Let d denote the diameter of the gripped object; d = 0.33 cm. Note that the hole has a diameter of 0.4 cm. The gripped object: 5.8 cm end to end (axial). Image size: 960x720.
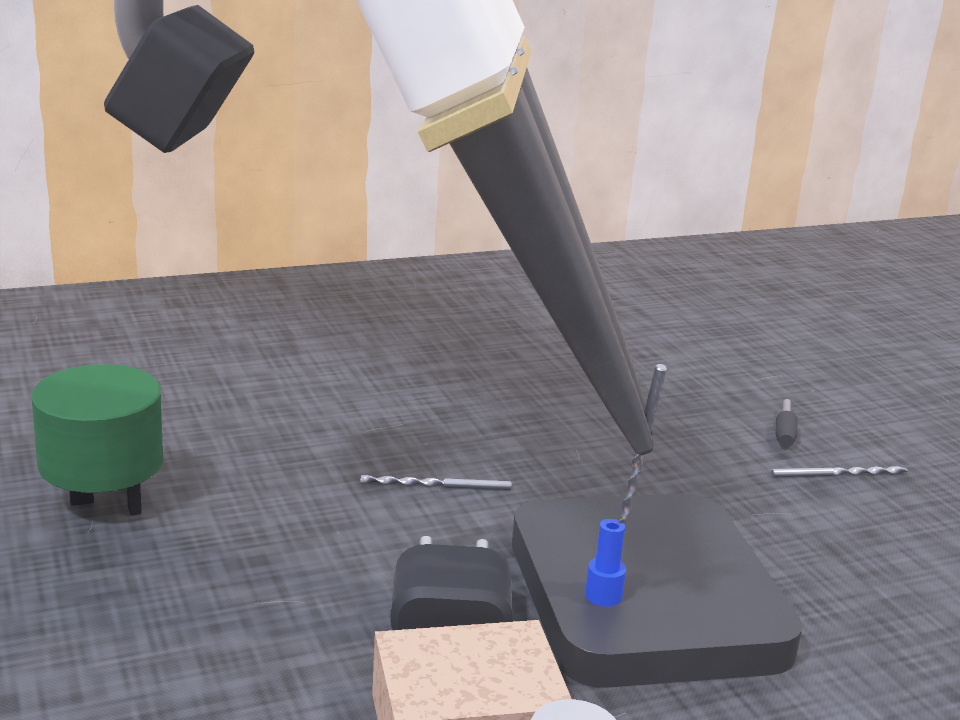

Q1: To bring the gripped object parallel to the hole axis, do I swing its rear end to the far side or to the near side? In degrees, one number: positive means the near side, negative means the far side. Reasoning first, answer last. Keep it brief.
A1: If it were straight, the gripped object would be seen about 59° from end-on
It's seen about 51° from end-on
Its rear end leans 59 - 51 = 8° to the near side, so its leading end points to the far side
So: -8

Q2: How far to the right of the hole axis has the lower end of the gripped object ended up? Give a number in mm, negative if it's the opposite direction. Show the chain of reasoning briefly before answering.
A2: Leading end at (622, 521), hole at (612, 525)
Gap along the axis ≈ 4.2 mm
Pushed straight in, it lands at (621, 533)
Its miss has a component of 9.4 px right
Scale that way ≈ 3.25 px/mm
Offset = 9.4 / 3.25 = 2.9 mm
So: 2.9

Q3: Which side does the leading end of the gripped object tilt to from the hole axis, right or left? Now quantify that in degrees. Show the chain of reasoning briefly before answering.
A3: Leading end at (622, 521)
50 mm back along its center line: (655, 388)
If it were straight, that would be at (642, 374)
The difference has a component of 15.4 px right
At about 3.5 px/mm, that's 15.4 / 3.5 = 4.4 mm
Its rear end leans asin(4.4 / 50) = 5° that way, so its leading end points left
So: left, 5°

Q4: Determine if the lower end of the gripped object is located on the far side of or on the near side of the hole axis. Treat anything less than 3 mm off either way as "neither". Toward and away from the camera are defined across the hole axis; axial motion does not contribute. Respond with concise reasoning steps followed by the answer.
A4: Leading end at (622, 521), hole at (612, 525)
Gap along the axis ≈ 4.2 mm
Pushed straight in, it lands at (621, 533)
Its miss has a component of 6.5 px to the near side
Scale that way ≈ 1.68 px/mm
Offset = 6.5 / 1.68 = 3.9 mm
So: near side

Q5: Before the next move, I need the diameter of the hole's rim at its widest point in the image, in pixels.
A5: 13 px

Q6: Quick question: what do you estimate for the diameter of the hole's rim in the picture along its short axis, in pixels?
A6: 7 px

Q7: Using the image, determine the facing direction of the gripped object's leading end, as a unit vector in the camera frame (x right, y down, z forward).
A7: [-0.13, 0.83, 0.54]
